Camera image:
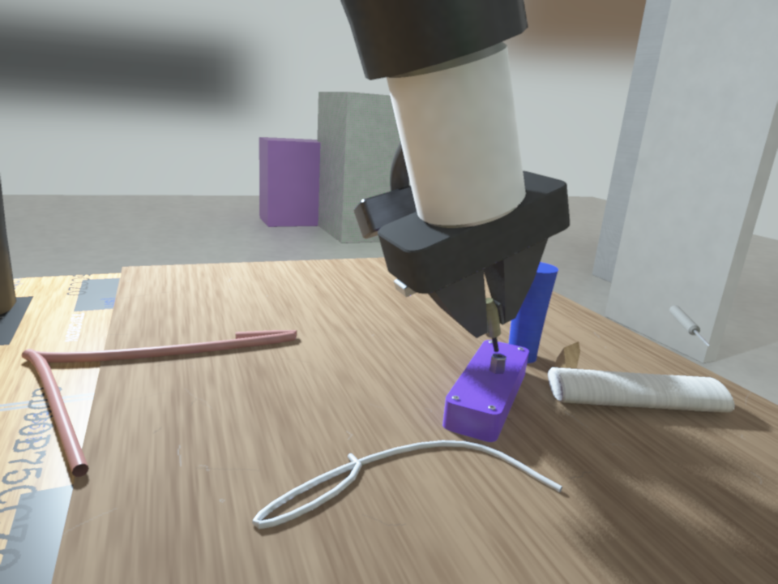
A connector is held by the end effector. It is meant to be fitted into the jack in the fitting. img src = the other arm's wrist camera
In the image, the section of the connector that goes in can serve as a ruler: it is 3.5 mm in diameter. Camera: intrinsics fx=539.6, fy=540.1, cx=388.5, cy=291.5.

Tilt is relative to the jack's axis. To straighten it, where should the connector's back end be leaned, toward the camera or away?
It should be leaned away from the camera.

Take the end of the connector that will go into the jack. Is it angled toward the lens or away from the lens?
Away from the lens

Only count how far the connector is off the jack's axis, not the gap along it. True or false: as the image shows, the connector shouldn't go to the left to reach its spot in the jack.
True

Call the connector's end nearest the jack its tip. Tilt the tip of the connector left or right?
Left

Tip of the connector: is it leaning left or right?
Right.

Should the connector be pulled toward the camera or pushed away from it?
pulled

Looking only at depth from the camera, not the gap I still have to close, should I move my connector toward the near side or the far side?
Toward the near side.
